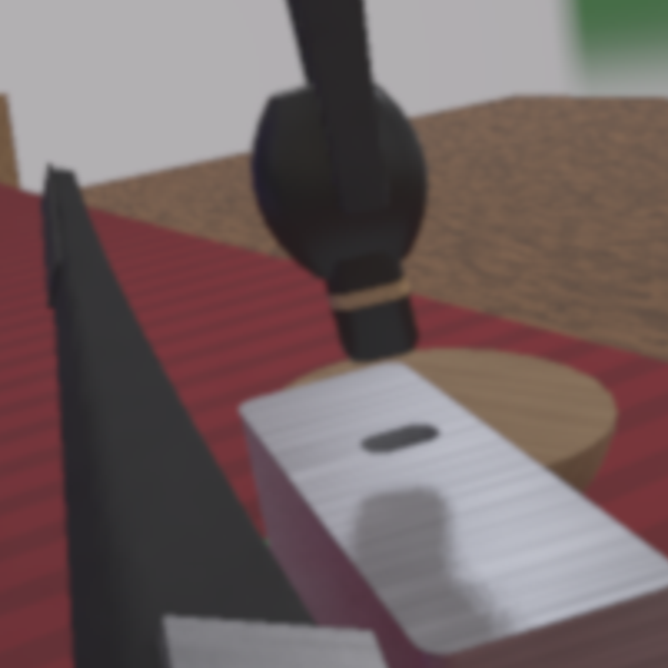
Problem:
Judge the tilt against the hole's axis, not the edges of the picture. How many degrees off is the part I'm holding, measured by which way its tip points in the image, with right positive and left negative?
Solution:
2°
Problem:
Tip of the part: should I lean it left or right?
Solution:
Left.
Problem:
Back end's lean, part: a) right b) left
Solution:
b
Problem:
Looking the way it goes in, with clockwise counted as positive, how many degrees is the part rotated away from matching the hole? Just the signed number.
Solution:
+13
